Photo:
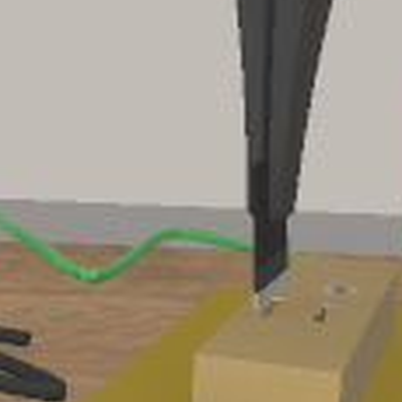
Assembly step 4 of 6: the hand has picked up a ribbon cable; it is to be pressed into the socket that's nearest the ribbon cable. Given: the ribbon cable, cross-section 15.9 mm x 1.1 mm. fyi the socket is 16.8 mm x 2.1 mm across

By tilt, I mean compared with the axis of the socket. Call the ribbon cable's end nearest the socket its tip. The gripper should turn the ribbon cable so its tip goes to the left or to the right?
So the tip goes to the left.
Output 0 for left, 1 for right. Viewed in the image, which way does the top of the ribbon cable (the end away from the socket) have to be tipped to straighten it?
1
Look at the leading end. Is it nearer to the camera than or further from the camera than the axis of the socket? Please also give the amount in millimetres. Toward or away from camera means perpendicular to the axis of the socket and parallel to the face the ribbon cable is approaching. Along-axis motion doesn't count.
Can't tell exactly from this view: somewhere between 6 mm nearer and 9 mm further. I'd look again from closer, or from another side.
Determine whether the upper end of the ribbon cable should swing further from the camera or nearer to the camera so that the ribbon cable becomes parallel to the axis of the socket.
further
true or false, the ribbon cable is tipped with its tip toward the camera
false
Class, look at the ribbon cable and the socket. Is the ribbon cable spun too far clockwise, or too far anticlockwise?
clockwise
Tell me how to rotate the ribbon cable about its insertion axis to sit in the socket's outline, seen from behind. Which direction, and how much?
Counterclockwise, 15.4 degrees
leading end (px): [272, 294]
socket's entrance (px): [270, 307]
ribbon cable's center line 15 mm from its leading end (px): [270, 237]
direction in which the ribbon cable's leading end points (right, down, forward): [0.05, 0.92, 0.39]
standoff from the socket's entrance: 3 mm
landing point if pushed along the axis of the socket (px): [271, 307]
